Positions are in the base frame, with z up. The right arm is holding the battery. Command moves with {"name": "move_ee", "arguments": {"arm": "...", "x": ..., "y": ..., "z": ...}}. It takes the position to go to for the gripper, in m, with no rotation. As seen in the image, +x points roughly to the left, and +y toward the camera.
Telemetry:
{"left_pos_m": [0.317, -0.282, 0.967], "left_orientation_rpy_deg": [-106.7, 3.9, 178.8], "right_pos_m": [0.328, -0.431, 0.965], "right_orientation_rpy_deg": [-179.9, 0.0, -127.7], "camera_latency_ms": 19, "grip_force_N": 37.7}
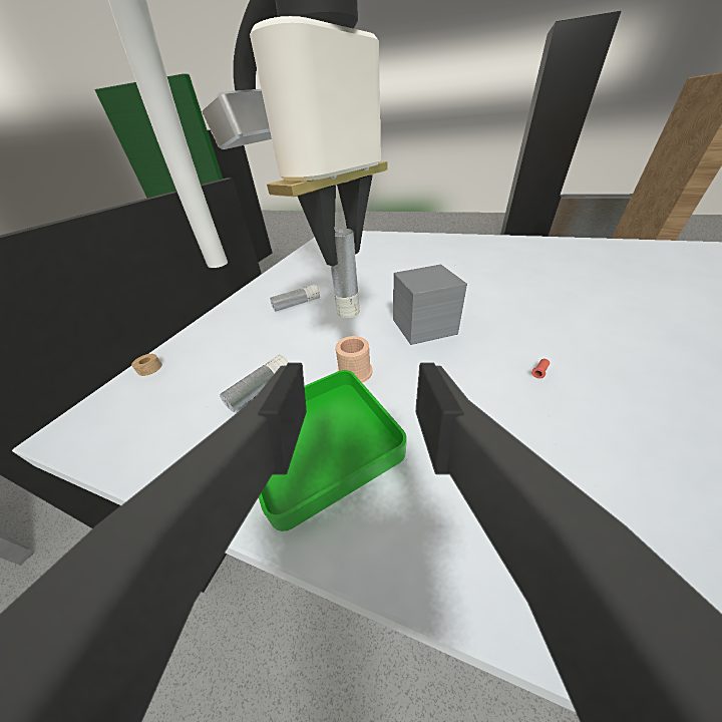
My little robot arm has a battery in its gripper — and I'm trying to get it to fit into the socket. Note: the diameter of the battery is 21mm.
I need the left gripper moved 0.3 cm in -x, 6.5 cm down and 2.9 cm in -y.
{"name": "move_ee", "arguments": {"arm": "left", "x": 0.314, "y": -0.311, "z": 0.902}}
